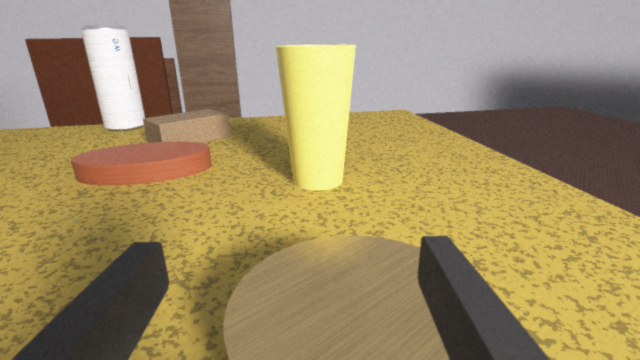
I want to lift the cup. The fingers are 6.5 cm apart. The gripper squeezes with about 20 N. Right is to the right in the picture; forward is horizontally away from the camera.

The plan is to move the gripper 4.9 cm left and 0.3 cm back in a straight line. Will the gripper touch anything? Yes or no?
No
